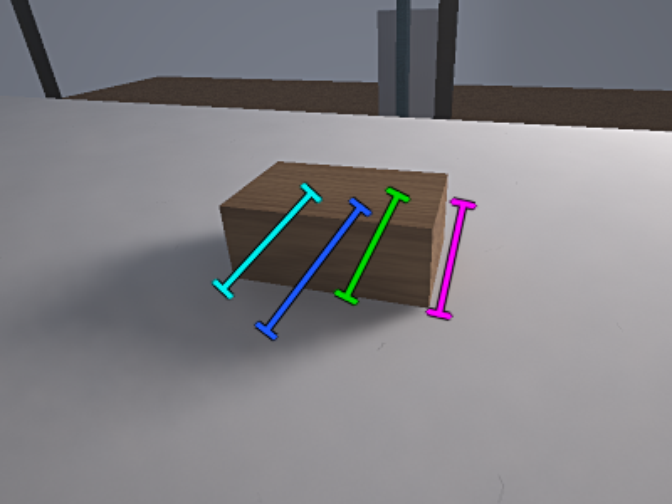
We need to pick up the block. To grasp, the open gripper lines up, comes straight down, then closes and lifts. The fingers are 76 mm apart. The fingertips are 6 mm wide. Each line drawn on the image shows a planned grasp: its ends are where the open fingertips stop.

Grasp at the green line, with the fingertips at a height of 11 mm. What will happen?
It's held firmly, and lifts cleanly.
